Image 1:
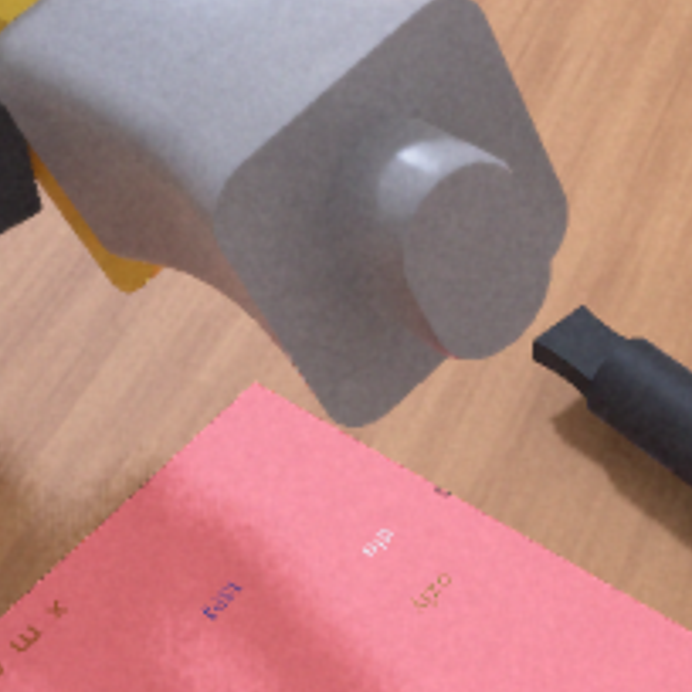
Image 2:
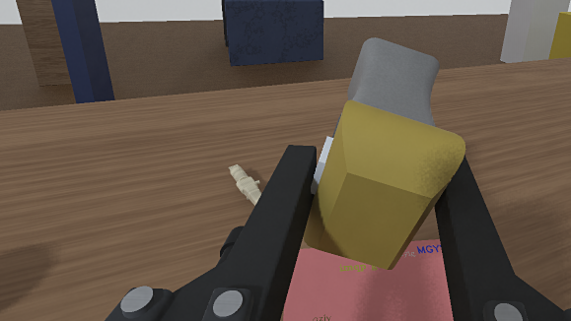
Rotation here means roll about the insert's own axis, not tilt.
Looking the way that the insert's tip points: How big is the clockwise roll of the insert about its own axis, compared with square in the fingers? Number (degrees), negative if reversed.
15
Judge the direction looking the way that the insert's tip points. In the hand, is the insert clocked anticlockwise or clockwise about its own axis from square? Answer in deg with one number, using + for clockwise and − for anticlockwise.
15
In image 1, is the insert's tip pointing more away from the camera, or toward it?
Toward
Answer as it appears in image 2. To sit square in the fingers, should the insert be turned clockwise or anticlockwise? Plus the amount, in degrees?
Anticlockwise, 15°
